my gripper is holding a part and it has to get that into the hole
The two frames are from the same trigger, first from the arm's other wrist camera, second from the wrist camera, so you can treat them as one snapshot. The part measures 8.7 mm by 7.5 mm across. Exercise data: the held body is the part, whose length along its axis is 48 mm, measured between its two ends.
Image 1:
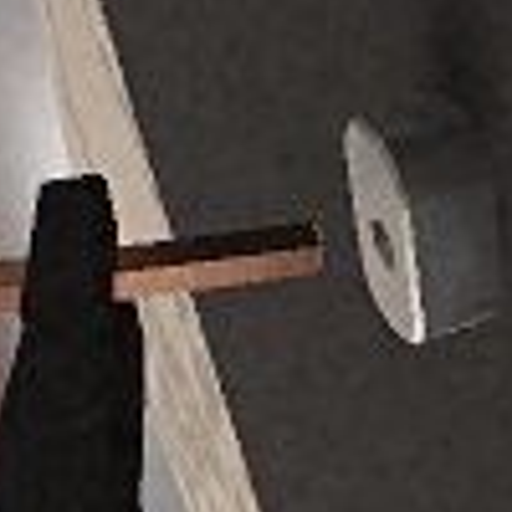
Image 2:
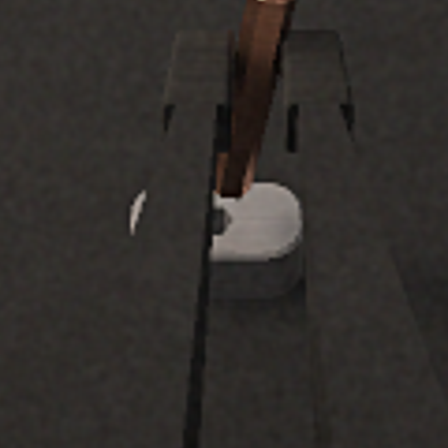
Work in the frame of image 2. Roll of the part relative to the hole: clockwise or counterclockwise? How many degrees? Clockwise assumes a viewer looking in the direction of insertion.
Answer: Hard to tell from this view: somewhere between 7.0° clockwise and 22.0° counterclockwise. A closer look or another angle would help.
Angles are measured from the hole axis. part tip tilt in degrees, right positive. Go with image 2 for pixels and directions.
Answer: -10.3
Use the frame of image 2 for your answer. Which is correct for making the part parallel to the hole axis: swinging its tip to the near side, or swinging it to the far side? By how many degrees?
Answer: Far side, 1.9°
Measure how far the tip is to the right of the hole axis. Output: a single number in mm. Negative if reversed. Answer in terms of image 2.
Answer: +3.8
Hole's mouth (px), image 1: [383, 244]
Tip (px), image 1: [315, 246]
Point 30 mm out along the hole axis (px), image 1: [192, 308]
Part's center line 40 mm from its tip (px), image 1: [41, 282]
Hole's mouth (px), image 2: [211, 220]
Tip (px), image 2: [229, 186]
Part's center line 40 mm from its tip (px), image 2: [265, 26]
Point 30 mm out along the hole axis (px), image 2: [207, 114]
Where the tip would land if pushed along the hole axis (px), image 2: [230, 221]
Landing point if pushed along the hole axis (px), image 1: [381, 223]
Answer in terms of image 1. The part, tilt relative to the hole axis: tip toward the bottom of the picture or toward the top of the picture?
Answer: Down
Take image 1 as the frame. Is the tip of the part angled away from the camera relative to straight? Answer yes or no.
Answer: yes
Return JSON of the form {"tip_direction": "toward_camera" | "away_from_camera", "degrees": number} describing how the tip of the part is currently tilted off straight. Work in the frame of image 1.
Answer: {"tip_direction": "away_from_camera", "degrees": 3.7}
